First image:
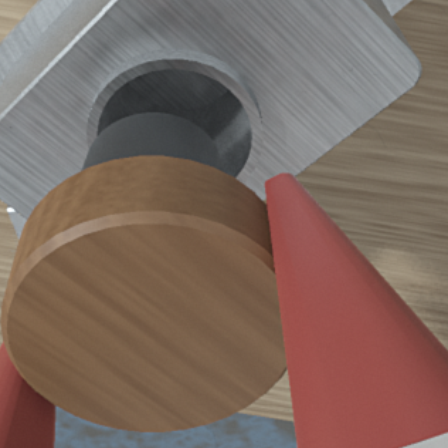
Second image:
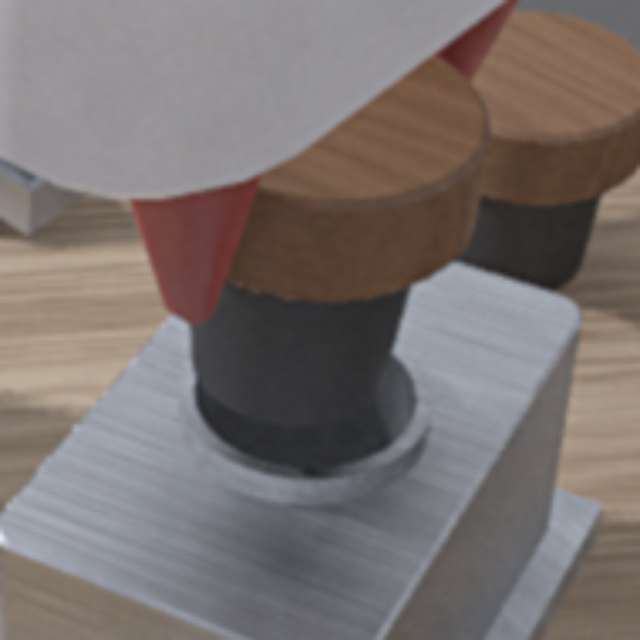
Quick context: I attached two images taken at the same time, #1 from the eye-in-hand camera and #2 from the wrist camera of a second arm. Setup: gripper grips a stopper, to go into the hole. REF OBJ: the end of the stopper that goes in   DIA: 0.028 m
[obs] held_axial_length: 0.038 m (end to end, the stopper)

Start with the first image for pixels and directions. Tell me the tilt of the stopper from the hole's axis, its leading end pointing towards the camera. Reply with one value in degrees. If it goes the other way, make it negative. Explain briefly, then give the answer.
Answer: If it were straight, the stopper would be seen about 34° from end-on
It's seen about 34° from end-on
Its tail end leans 34 - 34 = 0°
Answer: 0

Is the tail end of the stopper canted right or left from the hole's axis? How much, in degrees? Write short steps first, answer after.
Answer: Leading end at (153, 173)
30 mm back along its center line: (151, 294)
If it were straight, that would be at (139, 294)
The difference has a component of 12.2 px right
At about 7.2 px/mm, that's 12.2 / 7.2 = 1.7 mm
Its tail end leans asin(1.7 / 30) = 3° that way, so its leading end points left
Answer: Right, 3°

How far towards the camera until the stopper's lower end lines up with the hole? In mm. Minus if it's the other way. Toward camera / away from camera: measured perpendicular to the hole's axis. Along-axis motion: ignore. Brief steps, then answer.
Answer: The first image: leading end at (153, 173), hole at (174, 139)
The second image: leading end at (288, 361), hole at (305, 392)
Let g be the gap along the axis, d the offset away from the first image's camera, and s the offset to the right in the first image
s ≈ -3.1 mm
In the first image it looks 6.2 mm out along the axis: 0.52 g + 0.85 d + 0.02 s = 6.2
In the second image it looks 3.7 mm out along the axis: 0.75 g - 0.63 d + 0.18 s = 3.7
Solving: g = 7.8 mm, d = 2.6 mm
Answer: 2.6

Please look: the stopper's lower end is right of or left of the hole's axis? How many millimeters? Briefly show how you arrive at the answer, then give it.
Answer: Leading end at (153, 173), hole at (174, 139)
Gap along the axis ≈ 7.8 mm
Pushed straight in, it lands at (156, 149)
Its miss has a component of 17.0 px left
Scale that way ≈ 5.42 px/mm
Offset = 17.0 / 5.42 = 3.1 mm
Answer: Left, 3.1 mm
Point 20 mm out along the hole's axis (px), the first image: (169, 204)
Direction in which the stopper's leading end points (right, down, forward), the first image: [0.01, -0.49, 0.87]
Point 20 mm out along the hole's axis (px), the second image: (312, 269)
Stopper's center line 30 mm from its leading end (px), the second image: (312, 161)
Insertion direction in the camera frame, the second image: [0.00, 0.77, 0.64]
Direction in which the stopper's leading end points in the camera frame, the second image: [-0.05, 0.78, 0.63]
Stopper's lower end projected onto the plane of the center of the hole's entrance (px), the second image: (285, 408)
